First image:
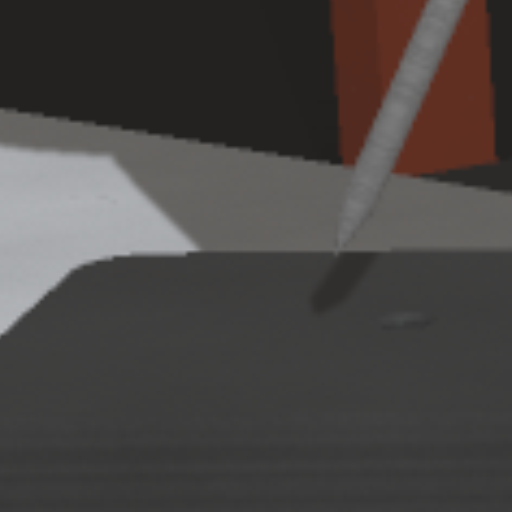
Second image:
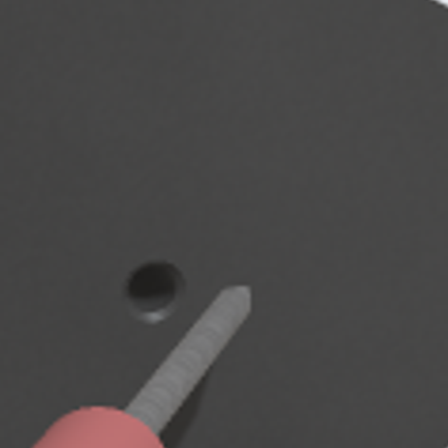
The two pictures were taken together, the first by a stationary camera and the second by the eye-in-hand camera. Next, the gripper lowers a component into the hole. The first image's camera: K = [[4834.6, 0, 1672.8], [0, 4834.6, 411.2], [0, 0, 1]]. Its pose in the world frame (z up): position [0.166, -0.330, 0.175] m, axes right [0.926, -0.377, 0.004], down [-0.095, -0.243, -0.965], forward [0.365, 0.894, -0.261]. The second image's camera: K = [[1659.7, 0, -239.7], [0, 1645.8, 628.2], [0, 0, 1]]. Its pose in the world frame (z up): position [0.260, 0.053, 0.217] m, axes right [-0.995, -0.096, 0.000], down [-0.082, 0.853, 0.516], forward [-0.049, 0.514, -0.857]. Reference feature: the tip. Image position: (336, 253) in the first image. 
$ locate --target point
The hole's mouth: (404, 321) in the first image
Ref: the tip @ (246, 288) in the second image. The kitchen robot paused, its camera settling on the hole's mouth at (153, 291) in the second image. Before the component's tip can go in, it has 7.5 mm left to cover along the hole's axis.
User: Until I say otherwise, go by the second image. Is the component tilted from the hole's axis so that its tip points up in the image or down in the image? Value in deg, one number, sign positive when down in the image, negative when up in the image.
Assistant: -1
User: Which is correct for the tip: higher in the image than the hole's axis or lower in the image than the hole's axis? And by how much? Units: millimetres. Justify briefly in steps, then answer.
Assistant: Tip at (246, 288), hole at (153, 291)
Gap along the axis ≈ 7.5 mm
Pushed straight in, it lands at (225, 260)
Its miss has a component of 31.3 px up in the image
Scale that way ≈ 10.53 px/mm
Offset = 31.3 / 10.53 = 3.0 mm
=> higher, 3.0 mm
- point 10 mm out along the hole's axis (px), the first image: (397, 212)
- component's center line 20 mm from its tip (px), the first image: (427, 45)
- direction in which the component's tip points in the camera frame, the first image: [-0.41, 0.91, 0.01]
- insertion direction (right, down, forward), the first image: [0.00, 0.97, 0.26]
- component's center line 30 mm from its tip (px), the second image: (148, 413)
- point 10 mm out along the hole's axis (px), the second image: (176, 330)
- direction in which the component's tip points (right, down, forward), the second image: [0.46, -0.47, 0.75]
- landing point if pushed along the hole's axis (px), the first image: (341, 336)
